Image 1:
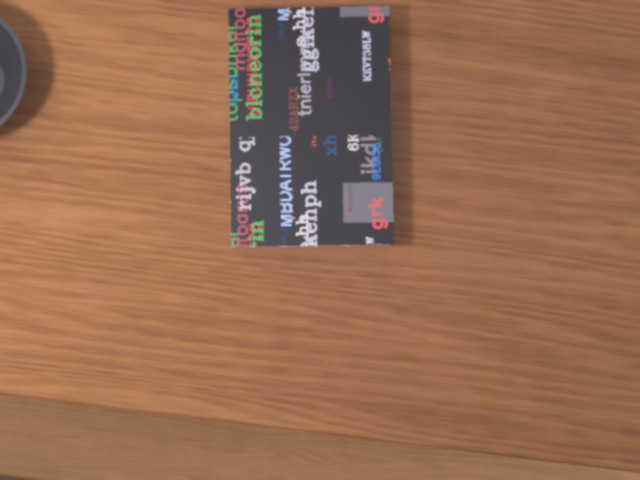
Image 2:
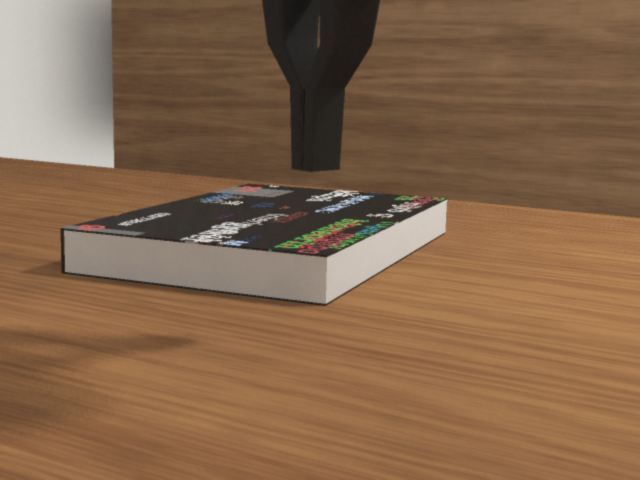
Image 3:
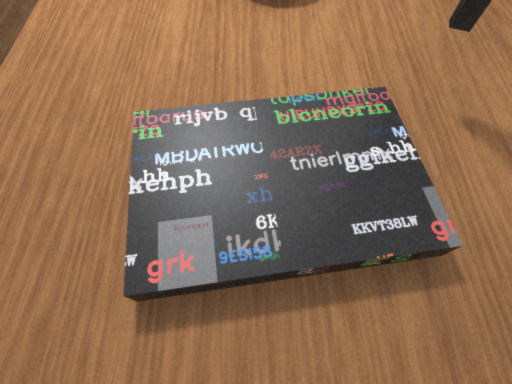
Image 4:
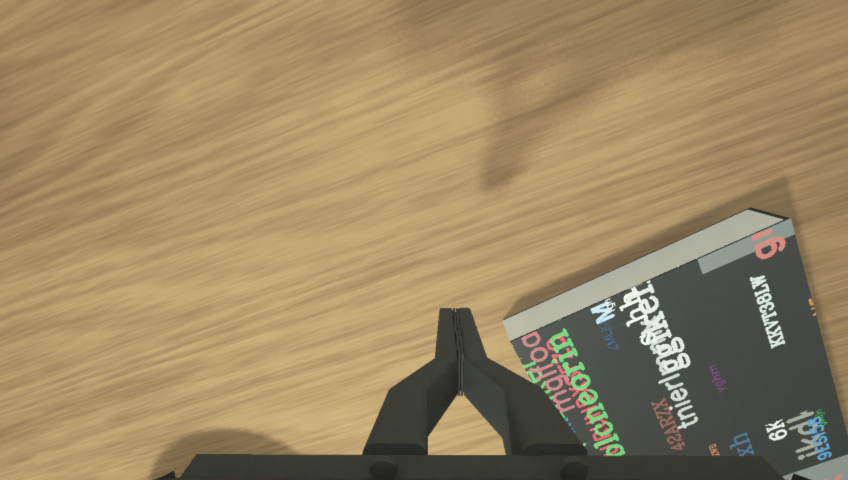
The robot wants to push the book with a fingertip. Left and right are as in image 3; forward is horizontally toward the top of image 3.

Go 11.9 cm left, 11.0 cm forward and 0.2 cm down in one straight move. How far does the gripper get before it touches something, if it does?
All the way
